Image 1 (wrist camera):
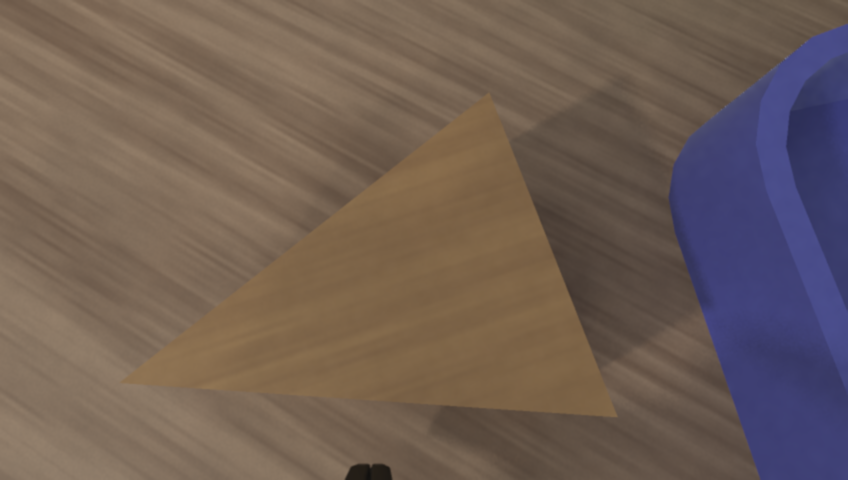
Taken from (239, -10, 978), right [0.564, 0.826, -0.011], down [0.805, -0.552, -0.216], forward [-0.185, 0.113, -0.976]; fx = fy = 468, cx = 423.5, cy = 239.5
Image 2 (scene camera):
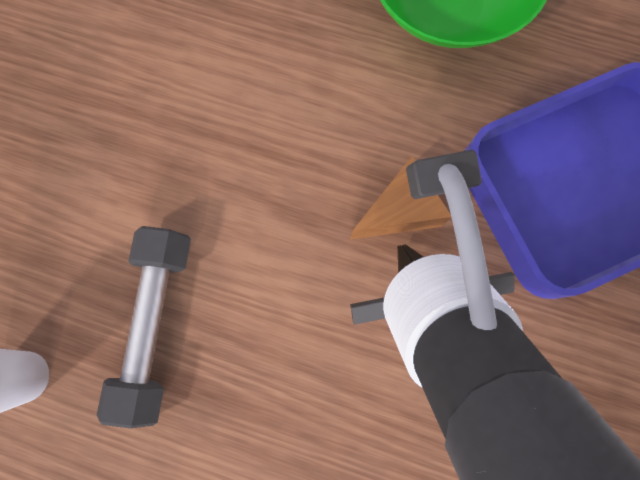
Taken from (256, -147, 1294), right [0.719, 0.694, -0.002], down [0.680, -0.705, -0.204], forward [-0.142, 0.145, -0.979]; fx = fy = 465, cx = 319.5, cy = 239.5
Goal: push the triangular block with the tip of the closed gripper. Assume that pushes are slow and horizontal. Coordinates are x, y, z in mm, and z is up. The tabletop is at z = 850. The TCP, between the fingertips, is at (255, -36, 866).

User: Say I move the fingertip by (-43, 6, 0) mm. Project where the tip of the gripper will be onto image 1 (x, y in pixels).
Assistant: (295, 296)

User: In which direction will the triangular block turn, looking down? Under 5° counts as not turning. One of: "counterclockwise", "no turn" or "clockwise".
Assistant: clockwise

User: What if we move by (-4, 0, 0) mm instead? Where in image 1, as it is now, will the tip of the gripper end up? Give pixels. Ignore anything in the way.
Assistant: (361, 456)
